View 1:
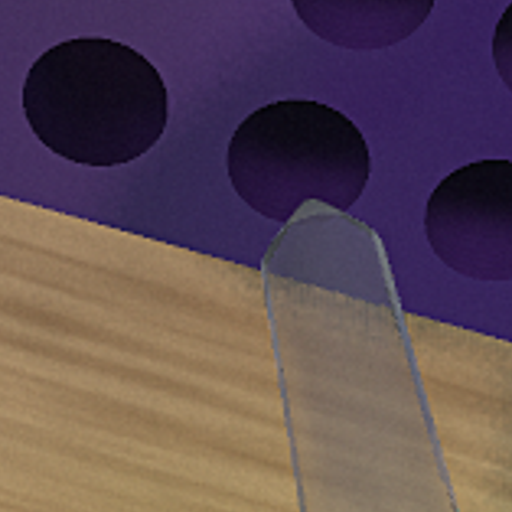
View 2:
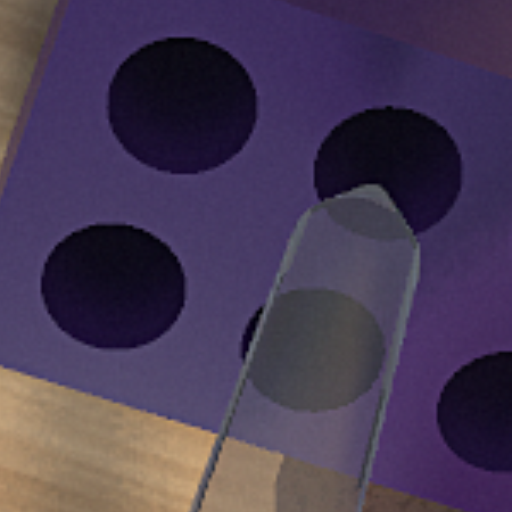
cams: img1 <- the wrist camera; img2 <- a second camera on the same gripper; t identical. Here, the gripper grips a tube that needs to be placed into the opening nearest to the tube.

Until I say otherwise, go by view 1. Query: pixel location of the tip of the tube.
x=311, y=212
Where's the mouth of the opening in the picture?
x=298, y=162
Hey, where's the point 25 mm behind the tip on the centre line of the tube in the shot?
x=338, y=331
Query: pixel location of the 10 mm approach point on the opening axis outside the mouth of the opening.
x=291, y=206
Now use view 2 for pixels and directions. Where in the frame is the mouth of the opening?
x=388, y=174
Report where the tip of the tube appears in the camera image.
x=372, y=198
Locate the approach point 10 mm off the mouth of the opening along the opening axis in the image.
x=392, y=216
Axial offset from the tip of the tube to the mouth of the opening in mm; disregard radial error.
8.9 mm
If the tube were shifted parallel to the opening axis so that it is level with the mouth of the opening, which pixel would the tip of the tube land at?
x=369, y=161
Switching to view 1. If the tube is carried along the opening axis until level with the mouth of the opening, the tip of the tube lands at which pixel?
x=317, y=174
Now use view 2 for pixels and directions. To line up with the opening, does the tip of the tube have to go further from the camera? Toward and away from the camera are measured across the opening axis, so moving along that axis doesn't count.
Yes
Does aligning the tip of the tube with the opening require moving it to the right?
Yes
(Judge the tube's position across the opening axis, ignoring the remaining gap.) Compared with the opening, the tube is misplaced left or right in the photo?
Left
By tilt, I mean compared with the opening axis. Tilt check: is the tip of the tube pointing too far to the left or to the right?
right
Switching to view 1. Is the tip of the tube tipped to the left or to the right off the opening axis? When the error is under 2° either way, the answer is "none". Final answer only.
Left
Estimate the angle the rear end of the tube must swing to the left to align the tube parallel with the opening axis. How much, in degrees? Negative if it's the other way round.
10.3
